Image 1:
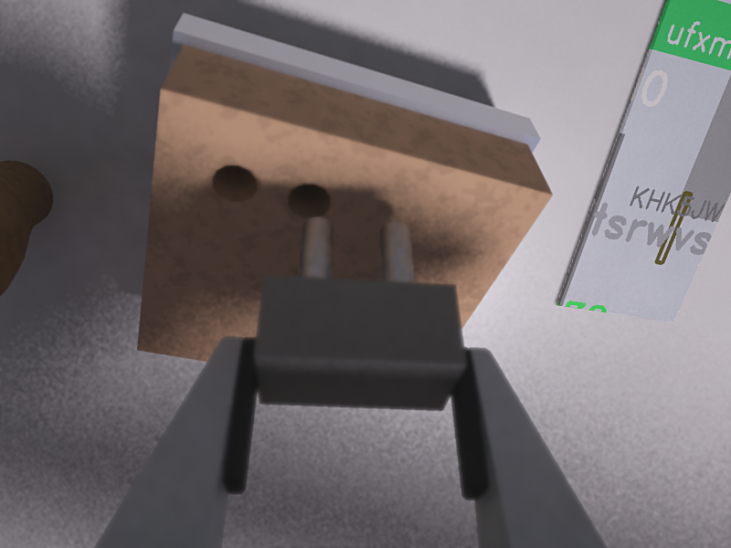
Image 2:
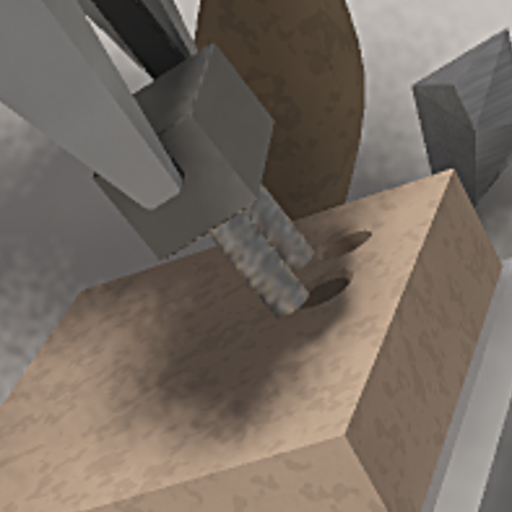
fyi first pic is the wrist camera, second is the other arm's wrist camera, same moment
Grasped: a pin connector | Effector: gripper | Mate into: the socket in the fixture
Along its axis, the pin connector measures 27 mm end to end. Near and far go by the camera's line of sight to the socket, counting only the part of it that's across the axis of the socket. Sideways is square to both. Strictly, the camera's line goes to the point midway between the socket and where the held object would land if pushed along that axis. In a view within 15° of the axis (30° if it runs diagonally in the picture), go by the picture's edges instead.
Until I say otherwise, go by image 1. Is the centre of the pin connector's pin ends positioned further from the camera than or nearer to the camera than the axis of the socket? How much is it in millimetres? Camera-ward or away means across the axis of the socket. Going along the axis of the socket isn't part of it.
2.0 mm further
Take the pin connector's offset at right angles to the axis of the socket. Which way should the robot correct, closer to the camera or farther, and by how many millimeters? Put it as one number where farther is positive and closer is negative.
-2.0 mm
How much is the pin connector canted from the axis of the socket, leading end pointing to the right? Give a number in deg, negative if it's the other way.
1
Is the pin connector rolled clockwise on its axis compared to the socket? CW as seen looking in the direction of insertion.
No
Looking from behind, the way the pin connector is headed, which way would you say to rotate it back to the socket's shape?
Clockwise.
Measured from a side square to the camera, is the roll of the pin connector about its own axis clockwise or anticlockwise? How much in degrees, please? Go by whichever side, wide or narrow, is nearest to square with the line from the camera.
5° clockwise
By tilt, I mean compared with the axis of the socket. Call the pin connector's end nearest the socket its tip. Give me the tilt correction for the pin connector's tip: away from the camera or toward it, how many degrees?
Away from the camera, 9°
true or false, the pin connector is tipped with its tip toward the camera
true
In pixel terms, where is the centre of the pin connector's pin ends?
(356, 229)
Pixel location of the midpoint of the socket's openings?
(272, 195)
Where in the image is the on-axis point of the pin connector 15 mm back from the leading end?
(356, 310)
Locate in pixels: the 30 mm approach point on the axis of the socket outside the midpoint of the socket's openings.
(252, 344)
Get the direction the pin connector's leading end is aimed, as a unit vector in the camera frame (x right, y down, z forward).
[0.00, -0.79, 0.62]
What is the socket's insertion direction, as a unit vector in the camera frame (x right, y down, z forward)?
[-0.03, -0.68, 0.73]
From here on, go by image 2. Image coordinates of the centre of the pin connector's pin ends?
(295, 282)
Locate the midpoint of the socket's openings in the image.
(333, 264)
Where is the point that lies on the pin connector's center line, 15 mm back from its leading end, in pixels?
(217, 184)
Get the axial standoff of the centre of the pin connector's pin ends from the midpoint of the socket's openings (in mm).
5.2
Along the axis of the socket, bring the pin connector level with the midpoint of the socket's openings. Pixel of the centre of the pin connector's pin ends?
(315, 318)
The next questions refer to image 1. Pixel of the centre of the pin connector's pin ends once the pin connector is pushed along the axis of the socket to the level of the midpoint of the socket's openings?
(355, 209)
